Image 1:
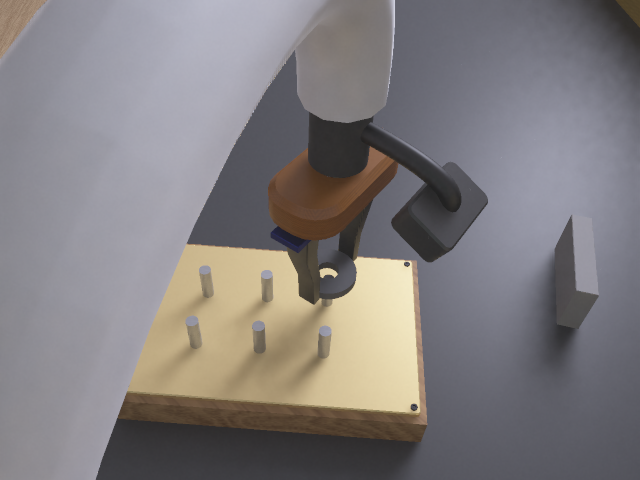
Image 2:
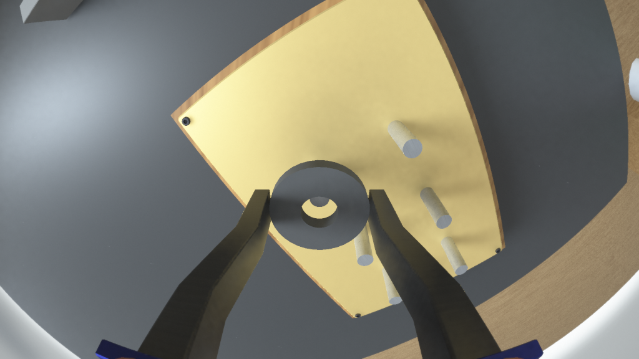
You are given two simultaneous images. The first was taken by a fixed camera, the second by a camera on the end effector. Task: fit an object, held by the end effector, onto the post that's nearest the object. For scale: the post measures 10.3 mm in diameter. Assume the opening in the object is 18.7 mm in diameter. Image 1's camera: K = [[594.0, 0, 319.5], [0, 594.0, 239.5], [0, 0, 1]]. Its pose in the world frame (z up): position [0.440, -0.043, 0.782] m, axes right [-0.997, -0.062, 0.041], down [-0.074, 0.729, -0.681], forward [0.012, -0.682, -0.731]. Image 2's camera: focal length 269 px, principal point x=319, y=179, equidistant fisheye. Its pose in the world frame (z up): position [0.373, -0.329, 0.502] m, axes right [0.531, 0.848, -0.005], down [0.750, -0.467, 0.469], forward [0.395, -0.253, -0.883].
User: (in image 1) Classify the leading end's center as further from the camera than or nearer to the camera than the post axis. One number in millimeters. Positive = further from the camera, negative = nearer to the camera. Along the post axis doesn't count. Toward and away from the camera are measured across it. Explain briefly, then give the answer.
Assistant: Image 1: leading end at x=327, y=276, post at x=328, y=279
Image 2: leading end at x=319, y=203, post at x=319, y=198
Let g be the gap along the axis, d the offset away from image 1's camera, and s the offset to the right in image 1
s ≈ -1.5 mm
In image 1 it looks 2.0 mm out along the axis: 0.63 g + 0.77 d = 2.0
In image 2 it looks 0.0 mm across the axis (right is positive): -0.85 d - 0.53 s = 0.0
Solving: g = 2.0 mm, d = 0.9 mm
Final answer: 0.9

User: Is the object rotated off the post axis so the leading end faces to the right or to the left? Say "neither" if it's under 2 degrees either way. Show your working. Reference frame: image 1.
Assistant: Leading end at x=327, y=276
10 mm back along its center line: x=327, y=269
If it were straight, that would be at x=327, y=269
The difference has a component of 0.0 px to the left
At about 1.18 px/mm, that's 0.0 / 1.18 = 0.0 mm
Its back end leans asin(0.0 / 10) = 0° that way
Final answer: neither
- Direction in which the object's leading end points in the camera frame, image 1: [-0.04, 0.68, 0.73]
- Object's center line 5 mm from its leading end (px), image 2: x=319, y=209
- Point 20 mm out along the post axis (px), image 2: x=319, y=222
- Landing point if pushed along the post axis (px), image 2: x=319, y=201
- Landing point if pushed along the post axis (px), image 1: x=327, y=278

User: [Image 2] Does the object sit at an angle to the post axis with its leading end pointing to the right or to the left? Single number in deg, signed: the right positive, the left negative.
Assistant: 0
